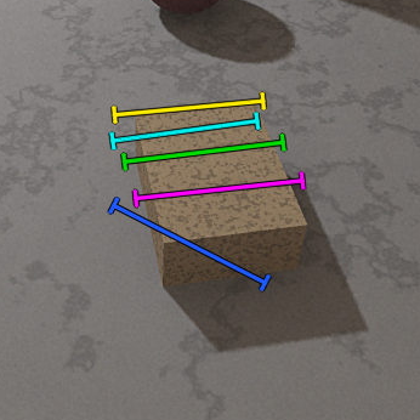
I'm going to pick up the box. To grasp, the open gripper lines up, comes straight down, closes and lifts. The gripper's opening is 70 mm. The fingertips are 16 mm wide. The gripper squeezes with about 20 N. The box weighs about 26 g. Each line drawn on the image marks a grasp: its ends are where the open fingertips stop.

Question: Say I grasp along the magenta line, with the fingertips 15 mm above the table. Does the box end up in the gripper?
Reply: Yes
